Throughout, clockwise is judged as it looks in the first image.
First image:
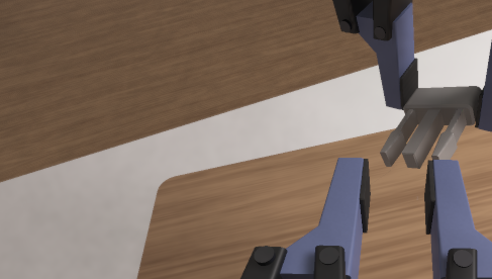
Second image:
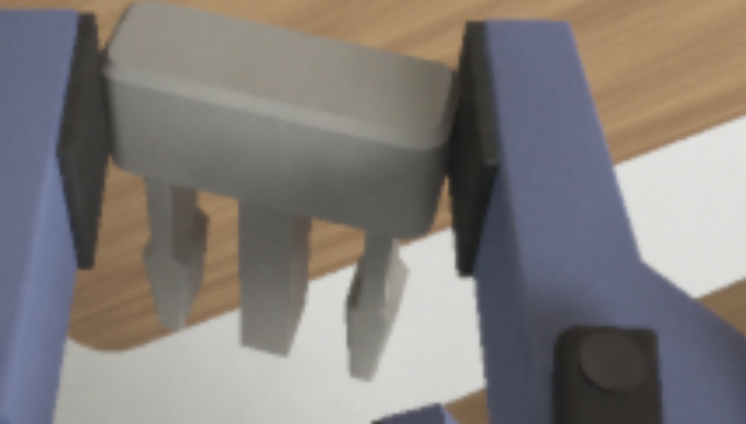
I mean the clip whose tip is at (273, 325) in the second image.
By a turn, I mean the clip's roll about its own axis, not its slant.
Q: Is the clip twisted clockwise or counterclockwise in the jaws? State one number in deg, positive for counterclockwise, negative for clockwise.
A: 15.7

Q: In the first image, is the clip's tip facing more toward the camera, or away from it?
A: toward
